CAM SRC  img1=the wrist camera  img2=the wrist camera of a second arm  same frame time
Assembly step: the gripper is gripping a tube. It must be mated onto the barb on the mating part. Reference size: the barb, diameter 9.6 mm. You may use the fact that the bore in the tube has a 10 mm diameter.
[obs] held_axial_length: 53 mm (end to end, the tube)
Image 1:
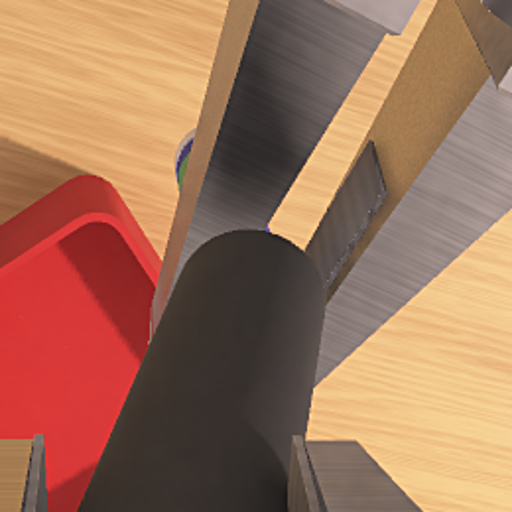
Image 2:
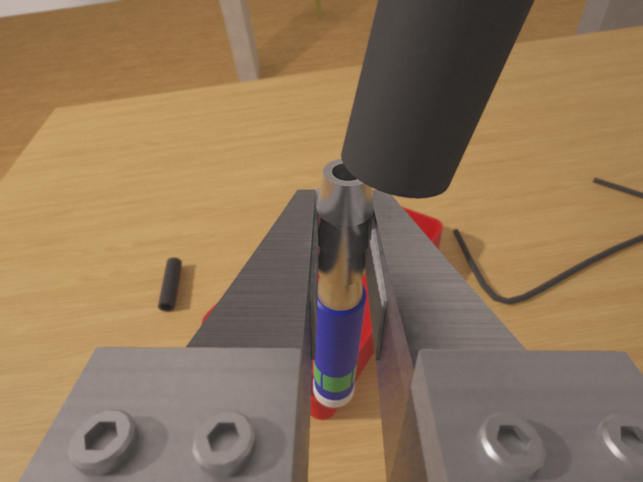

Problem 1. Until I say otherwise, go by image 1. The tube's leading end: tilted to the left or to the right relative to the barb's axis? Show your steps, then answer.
Leading end at [250, 302]
30 mm back along its center line: [204, 461]
If it were straight, that would be at [285, 462]
The difference has a component of 78.6 px to the left
At about 13.62 px/mm, that's 78.6 / 13.62 = 5.8 mm
Its back end leans asin(5.8 / 30) = 11° that way, so its leading end points to the right
=> Right

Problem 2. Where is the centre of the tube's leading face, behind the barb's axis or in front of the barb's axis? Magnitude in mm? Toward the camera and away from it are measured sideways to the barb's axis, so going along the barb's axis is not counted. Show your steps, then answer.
Image 1: leading end at [250, 302], barb at [253, 370]
Image 2: leading end at [394, 168], barb at [347, 171]
Let g be the gap along the axis, d the offset away from image 1's camera, and s the offset to the right in image 1
s ≈ 1.0 mm
In image 1 it looks -6.2 mm out along the axis: 0.44 g + 0.9 d - 0.01 s = -6.2
In image 2 it looks 0.8 mm out along the axis: 0.83 g + 0.42 d - 0.38 s = 0.8
Solving: g = 6.5 mm, d = -10.1 mm
=> 10.1 mm in front
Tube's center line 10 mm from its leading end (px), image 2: [421, 90]
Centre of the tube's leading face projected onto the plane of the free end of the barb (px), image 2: [388, 208]
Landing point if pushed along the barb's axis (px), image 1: [244, 276]
